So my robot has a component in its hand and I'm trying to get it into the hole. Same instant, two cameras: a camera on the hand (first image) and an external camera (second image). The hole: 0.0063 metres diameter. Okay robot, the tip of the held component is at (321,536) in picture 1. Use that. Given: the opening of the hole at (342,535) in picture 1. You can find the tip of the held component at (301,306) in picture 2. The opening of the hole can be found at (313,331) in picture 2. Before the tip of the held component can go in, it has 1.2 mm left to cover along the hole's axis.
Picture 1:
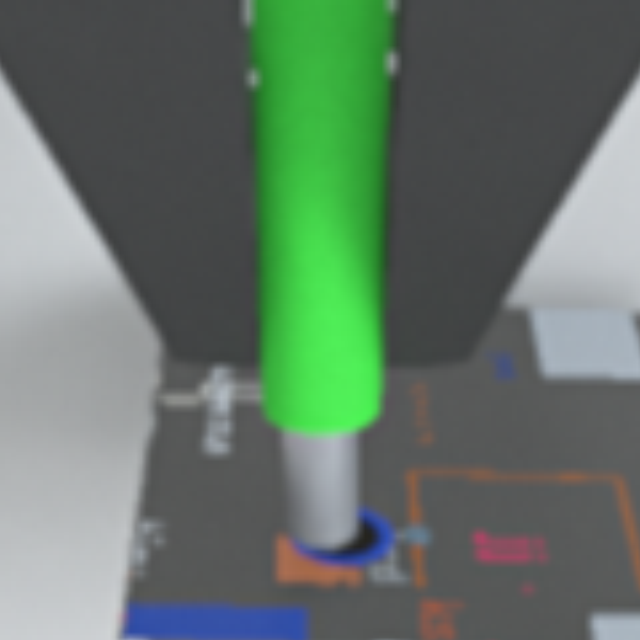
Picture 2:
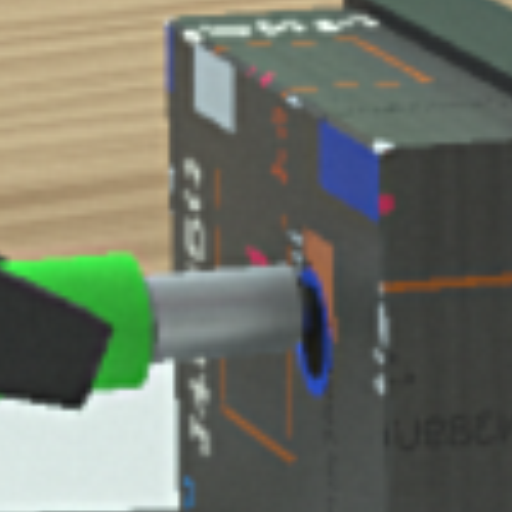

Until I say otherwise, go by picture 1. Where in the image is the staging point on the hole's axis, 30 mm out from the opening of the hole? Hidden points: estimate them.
(362,130)
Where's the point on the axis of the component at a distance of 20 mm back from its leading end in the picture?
(321,280)
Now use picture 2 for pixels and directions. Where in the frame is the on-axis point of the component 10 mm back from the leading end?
(148,319)
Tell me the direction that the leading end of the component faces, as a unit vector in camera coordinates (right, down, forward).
[0.91, -0.09, 0.40]
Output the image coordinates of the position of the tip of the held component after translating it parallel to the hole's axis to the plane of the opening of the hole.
(319,305)
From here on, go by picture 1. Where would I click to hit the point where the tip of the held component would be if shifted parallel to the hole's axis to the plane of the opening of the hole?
(320,549)
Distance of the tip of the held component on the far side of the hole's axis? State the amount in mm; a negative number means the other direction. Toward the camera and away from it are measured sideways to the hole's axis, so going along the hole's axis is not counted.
-2
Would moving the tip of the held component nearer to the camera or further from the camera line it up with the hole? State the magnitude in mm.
2 mm further
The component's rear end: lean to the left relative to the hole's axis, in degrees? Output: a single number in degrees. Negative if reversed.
2
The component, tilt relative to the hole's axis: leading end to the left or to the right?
right
